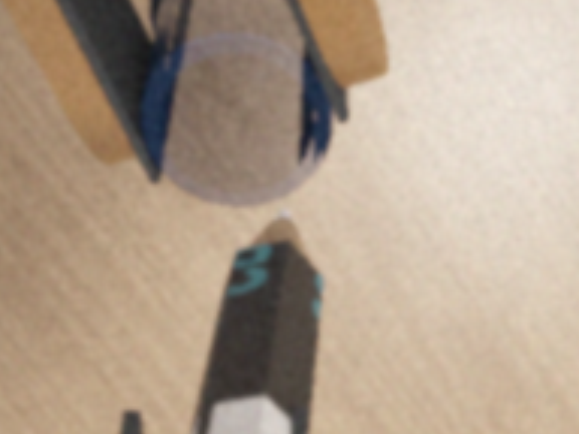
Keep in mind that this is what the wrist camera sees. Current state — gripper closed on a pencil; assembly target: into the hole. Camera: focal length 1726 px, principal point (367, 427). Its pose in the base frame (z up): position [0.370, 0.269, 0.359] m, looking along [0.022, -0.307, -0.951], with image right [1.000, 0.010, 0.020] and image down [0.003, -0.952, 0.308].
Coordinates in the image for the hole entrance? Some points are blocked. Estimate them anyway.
(236, 124)

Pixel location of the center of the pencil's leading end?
(284, 213)

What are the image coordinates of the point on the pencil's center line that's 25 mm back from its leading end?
(270, 301)

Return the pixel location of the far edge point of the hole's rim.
(232, 192)

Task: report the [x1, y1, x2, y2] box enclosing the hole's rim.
[159, 52, 313, 192]

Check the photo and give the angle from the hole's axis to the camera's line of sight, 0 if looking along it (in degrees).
27.2 deg

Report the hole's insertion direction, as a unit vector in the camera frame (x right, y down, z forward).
[-0.02, -0.60, 0.80]

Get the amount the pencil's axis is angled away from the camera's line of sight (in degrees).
20.9 deg

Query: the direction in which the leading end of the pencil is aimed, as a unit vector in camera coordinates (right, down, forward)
[0.02, -0.46, 0.89]

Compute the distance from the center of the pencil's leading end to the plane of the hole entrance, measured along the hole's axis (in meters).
0.0027 m

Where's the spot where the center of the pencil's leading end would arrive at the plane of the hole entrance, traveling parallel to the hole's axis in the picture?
(285, 201)

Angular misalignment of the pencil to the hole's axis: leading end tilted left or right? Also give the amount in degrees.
Right, 2.7 deg

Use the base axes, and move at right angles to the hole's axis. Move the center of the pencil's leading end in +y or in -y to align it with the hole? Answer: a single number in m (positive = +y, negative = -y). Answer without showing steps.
0.0091

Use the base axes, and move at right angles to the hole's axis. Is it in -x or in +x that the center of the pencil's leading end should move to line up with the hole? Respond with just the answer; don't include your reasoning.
-x

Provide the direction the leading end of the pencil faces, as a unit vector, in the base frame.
[0.03, 0.17, -0.98]

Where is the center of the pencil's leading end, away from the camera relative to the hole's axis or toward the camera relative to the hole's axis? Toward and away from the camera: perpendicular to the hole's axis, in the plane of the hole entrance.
Away

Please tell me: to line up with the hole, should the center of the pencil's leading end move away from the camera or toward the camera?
Toward

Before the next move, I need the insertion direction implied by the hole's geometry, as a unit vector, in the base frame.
[0.00, 0.33, -0.94]

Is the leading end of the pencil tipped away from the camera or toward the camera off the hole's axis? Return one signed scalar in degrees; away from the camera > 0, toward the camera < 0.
9.2

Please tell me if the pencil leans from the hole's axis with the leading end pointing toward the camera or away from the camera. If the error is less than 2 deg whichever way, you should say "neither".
Away

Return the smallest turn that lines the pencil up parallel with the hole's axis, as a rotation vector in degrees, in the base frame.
[9, 2, 1]
